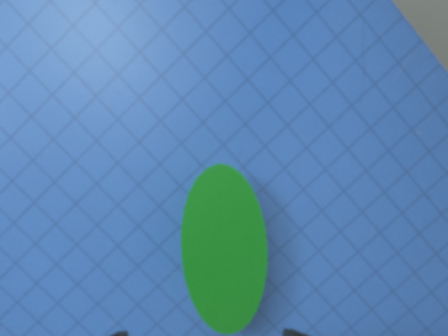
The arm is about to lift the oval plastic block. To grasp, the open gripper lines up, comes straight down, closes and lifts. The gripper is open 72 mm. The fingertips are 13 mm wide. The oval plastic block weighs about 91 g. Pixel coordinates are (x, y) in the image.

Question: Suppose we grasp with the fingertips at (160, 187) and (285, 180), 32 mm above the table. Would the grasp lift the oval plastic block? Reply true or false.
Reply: false
